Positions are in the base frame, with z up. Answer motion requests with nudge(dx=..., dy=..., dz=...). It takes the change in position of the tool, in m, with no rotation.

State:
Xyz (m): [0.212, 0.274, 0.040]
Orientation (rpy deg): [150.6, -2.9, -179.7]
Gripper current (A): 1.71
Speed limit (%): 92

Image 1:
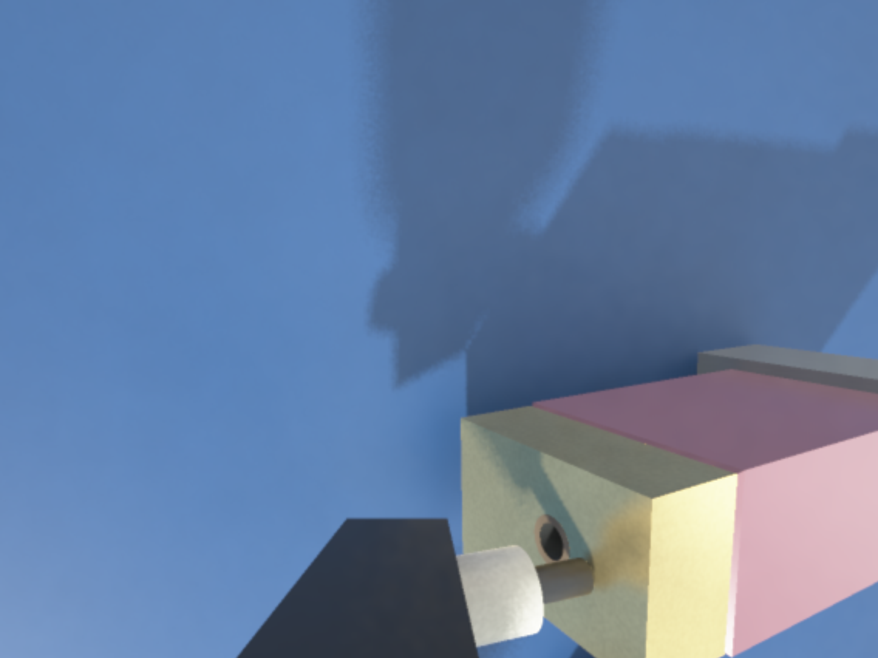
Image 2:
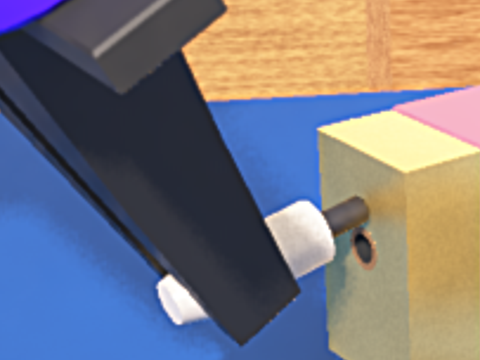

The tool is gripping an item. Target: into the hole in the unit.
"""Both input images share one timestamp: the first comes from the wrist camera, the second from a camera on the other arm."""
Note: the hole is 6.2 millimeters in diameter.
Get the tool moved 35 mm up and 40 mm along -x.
nudge(dx=-0.040, dy=0.000, dz=0.035)

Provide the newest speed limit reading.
92%
